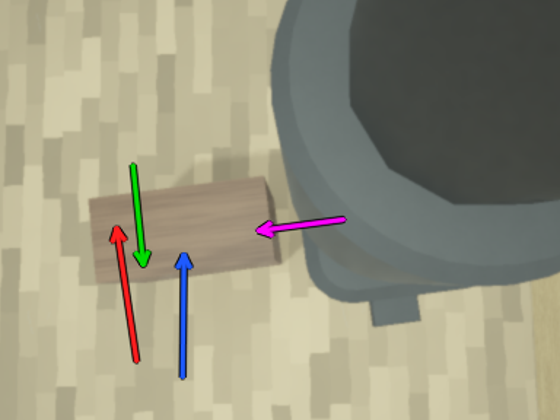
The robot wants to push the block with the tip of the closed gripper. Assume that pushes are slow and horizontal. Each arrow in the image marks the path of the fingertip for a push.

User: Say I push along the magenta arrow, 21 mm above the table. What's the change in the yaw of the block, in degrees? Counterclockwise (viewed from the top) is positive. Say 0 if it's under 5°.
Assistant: 0
